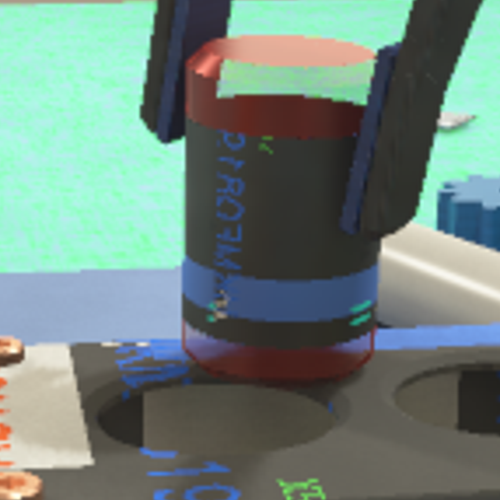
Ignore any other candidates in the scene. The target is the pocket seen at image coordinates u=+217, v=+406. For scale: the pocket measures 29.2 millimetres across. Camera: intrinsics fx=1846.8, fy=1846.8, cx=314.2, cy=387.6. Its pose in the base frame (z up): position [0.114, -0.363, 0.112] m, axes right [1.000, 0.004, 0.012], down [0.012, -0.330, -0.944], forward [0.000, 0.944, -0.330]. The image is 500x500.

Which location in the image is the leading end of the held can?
[277, 360]
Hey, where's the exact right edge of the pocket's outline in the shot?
[336, 406]
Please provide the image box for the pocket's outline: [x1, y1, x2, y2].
[96, 368, 336, 449]
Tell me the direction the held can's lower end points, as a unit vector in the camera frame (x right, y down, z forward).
[-0.04, 0.93, 0.36]
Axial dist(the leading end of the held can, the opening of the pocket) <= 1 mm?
yes
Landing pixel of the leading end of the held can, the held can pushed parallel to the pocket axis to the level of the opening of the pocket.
[277, 364]
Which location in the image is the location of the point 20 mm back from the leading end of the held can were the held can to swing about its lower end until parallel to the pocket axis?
[278, 209]
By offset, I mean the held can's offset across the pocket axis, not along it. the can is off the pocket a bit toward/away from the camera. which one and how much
away, 16 mm
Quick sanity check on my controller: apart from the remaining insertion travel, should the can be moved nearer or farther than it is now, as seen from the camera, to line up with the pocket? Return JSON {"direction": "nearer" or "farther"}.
{"direction": "nearer"}
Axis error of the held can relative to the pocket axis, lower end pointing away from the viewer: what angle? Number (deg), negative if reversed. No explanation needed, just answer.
1.7
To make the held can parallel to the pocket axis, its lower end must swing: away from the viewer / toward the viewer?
toward
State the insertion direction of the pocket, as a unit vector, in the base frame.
[0.00, 0.00, -1.00]
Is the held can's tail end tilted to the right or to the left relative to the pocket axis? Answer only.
right
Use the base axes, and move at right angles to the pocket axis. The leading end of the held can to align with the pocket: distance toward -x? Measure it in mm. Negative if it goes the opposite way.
7
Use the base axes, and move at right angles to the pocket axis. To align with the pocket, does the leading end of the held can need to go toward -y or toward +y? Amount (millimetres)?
-y, 16 mm
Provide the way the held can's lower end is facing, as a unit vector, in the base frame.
[-0.03, 0.03, -1.00]
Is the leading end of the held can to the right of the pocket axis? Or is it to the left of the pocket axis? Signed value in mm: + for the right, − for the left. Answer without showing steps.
8
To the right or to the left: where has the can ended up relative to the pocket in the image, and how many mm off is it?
To the right, 8 mm
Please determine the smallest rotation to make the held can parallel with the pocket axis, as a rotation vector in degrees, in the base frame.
[-2, -2, 0]
